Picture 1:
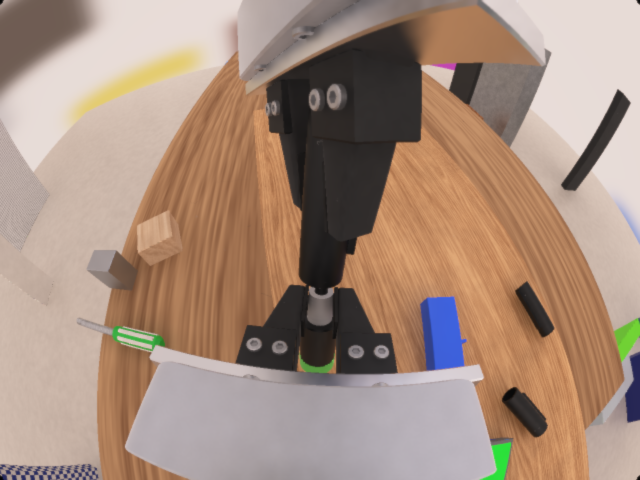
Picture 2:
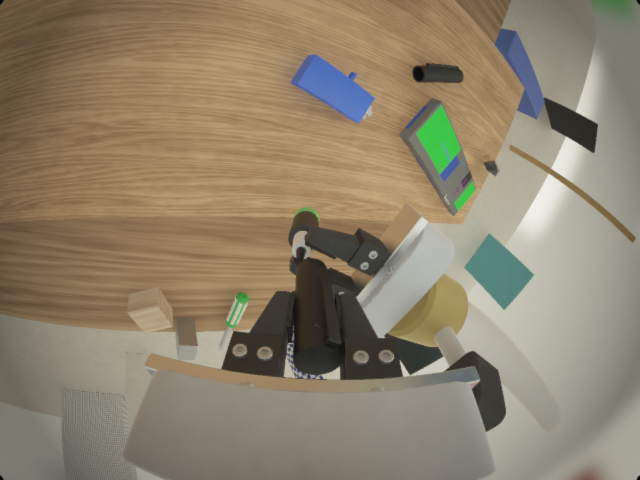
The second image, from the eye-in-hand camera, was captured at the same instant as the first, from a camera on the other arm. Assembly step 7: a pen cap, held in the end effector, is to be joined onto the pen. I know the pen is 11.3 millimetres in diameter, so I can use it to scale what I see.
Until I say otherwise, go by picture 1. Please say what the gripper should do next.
Tilt the pen cap's rear end 2° left and 3° away from the camera, pivoting on its leading end. Move the pen cap 1 mm right and 8 mm away from the camera. Then guide it straight on.
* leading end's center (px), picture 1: [320, 274]
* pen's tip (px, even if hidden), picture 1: [322, 271]
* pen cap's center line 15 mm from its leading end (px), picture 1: [324, 238]
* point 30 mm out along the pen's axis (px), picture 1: [326, 196]
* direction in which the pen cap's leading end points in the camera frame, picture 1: [-0.09, 0.86, 0.49]
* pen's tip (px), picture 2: [299, 260]
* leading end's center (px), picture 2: [311, 271]
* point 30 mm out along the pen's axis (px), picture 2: [293, 297]
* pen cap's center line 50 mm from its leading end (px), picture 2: [316, 348]
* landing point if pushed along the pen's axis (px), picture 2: [312, 268]
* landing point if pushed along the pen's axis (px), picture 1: [320, 282]
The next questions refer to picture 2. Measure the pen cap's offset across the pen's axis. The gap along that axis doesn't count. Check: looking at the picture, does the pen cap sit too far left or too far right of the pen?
Too far right
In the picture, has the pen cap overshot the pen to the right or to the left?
It has overshot to the right.
